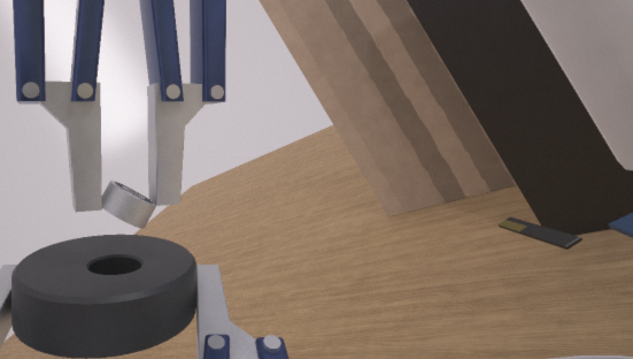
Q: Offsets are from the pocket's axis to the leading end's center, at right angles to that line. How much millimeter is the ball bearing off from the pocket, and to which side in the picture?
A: 1.9 mm to the right

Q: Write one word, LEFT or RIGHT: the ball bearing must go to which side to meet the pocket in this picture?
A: LEFT

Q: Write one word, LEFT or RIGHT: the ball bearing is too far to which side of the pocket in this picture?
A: RIGHT

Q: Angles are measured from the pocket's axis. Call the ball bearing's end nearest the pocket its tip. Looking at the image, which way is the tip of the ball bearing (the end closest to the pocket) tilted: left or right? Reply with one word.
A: left

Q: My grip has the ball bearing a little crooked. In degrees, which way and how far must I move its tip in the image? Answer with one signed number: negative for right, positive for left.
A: -30°

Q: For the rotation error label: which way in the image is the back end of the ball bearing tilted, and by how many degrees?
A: Right, 30°

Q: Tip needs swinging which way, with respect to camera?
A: Away from the camera.

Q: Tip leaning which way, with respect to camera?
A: Toward the camera.

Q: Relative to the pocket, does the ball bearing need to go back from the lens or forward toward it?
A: Back from the lens, 4.0 mm.

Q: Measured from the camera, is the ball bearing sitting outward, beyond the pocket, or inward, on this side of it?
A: Inward
